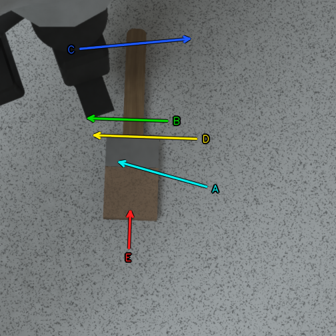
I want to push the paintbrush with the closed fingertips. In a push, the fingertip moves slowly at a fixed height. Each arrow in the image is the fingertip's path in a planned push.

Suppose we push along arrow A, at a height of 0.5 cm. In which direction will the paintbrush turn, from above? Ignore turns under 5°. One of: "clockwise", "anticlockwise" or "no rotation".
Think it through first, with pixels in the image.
The push goes from (206, 186) to (119, 162).
In the image, it goes mostly left.
The center of mass is at (132, 141).
The push's line passes below the center of mass.
Pushing left, below the center of mass, turns it clockwise.
Answer: clockwise
